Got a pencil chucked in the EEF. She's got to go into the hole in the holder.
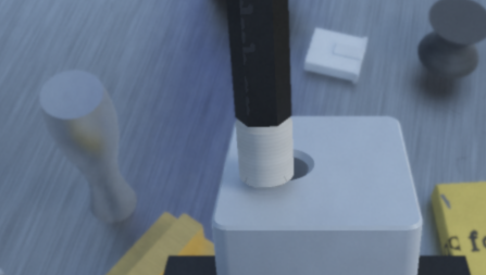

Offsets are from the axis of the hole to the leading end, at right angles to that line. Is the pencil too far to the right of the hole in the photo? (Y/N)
N

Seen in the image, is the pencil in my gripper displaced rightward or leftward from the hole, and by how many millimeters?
Leftward, 3 mm

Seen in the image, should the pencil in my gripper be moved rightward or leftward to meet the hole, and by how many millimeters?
Rightward, 3 mm

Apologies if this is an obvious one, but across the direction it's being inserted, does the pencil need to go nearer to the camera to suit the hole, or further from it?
further

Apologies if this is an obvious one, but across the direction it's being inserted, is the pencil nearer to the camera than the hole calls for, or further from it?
nearer

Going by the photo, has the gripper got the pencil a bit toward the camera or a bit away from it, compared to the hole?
A bit toward the camera, 5 mm.
